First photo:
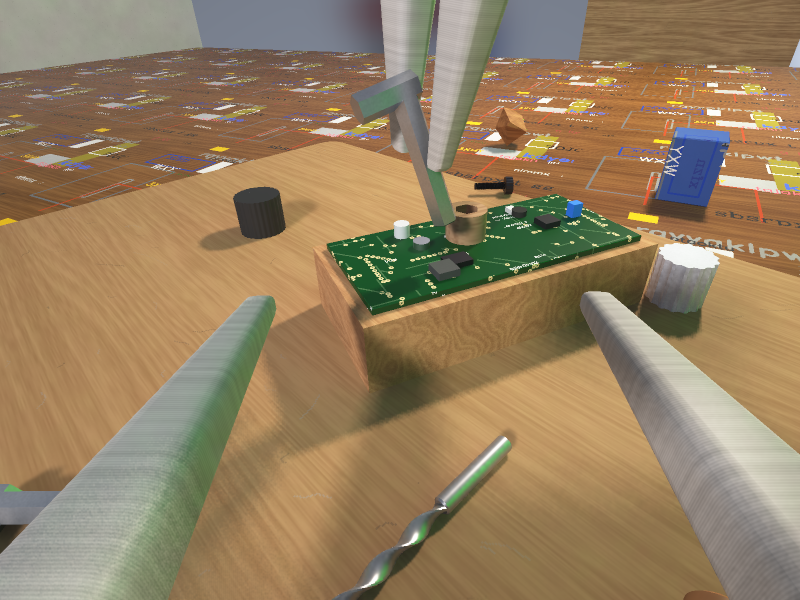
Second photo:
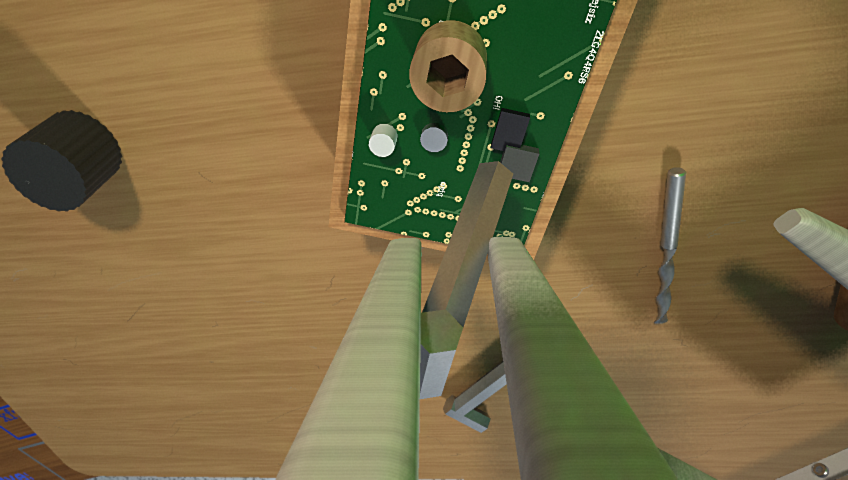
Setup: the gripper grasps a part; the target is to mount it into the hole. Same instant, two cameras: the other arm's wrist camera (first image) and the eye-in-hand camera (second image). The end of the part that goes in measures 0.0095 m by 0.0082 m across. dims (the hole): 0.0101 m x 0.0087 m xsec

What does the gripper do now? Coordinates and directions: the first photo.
Tilt the part's back end 18° right, pivoting on its tip. Move the part 8.2 mm right and 23.3 mm away from the camera. Then slide it straight in.
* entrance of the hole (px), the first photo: (466, 209)
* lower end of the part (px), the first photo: (445, 221)
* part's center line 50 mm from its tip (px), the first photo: (399, 81)
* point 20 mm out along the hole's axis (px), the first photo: (469, 160)
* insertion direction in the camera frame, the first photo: [0.03, 0.83, 0.55]
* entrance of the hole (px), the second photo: (447, 76)
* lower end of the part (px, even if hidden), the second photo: (494, 173)
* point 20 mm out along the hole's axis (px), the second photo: (440, 114)
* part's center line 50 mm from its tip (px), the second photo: (430, 355)
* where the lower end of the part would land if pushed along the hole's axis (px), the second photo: (494, 164)
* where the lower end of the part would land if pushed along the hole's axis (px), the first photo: (444, 233)
